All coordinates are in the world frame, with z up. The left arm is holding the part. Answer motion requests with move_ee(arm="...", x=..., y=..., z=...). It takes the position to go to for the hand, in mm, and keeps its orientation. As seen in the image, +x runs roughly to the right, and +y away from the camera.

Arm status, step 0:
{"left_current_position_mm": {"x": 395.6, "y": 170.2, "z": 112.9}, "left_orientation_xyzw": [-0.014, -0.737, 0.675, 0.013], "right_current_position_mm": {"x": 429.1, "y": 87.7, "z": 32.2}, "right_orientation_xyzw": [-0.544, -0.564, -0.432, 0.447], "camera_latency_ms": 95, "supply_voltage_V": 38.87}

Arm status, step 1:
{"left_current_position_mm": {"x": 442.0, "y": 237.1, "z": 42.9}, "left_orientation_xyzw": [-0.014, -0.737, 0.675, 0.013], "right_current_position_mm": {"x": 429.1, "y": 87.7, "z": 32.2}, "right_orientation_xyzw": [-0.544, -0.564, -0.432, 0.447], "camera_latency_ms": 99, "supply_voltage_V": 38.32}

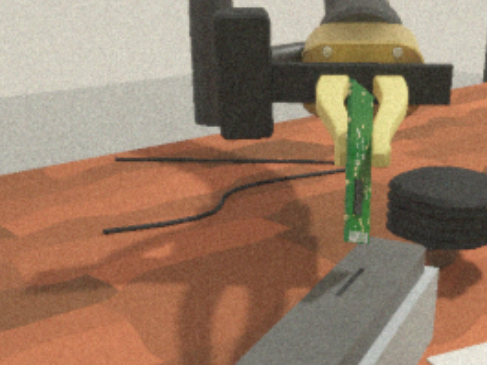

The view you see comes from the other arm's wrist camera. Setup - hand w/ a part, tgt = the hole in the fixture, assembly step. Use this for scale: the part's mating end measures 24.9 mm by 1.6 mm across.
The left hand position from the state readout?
{"x": 442.0, "y": 237.1, "z": 42.9}
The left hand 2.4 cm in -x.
move_ee(arm="left", x=418.0, y=237.1, z=42.9)
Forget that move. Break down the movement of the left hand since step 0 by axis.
{"x": 46.4, "y": 66.9, "z": -70.0}
